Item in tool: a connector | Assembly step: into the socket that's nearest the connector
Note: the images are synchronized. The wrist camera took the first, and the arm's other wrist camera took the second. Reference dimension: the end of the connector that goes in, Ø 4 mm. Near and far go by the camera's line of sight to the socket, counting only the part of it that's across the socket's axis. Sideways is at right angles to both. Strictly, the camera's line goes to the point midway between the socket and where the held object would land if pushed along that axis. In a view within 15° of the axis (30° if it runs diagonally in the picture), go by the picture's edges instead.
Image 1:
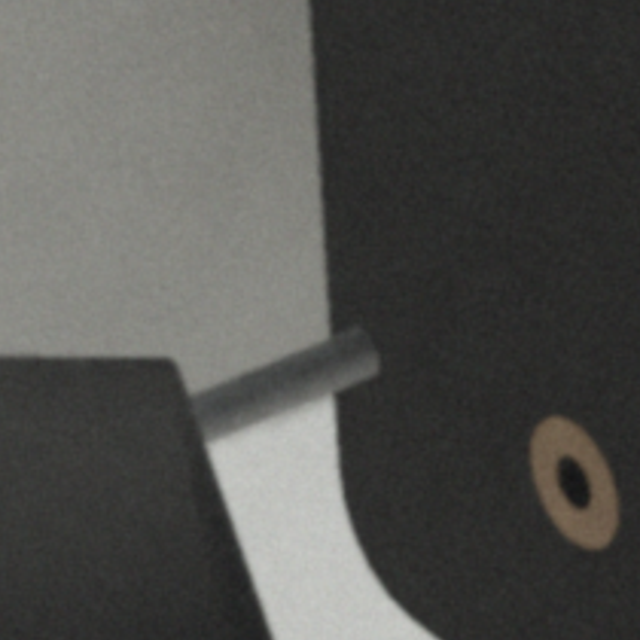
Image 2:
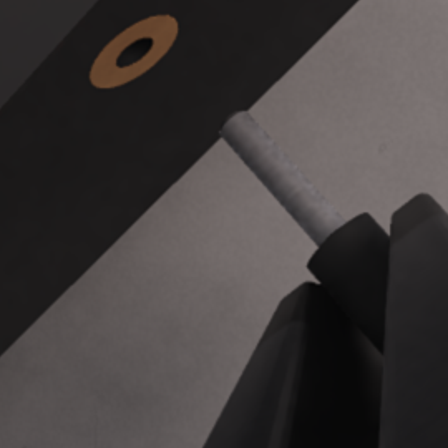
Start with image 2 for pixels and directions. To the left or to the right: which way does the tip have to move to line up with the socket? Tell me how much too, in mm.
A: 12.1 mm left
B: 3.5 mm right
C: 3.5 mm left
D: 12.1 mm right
C

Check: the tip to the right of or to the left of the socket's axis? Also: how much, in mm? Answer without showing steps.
3.5 mm right

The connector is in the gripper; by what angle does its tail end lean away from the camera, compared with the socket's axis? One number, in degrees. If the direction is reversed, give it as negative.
-1

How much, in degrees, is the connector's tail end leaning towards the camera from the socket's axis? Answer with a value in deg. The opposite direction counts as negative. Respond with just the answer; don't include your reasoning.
1

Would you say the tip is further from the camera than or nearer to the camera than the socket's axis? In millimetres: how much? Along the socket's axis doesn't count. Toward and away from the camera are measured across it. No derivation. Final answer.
20.5 mm further

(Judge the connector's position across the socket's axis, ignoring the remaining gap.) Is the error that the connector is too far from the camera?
Yes

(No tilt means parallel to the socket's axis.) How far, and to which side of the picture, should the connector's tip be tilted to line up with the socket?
3° to the right

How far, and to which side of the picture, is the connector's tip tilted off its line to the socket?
3° to the left
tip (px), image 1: (370, 348)
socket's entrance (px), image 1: (573, 482)
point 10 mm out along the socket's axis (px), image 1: (463, 526)
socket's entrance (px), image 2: (134, 52)
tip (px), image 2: (230, 120)
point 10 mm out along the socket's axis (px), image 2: (194, 131)
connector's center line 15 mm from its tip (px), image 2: (319, 219)
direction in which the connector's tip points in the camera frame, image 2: [-0.62, -0.69, 0.37]
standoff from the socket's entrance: 4.0 mm
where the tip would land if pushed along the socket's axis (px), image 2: (209, 93)
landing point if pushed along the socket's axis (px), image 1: (411, 334)

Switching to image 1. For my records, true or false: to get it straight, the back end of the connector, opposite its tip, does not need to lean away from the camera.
True

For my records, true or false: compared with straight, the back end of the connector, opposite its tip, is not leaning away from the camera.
False
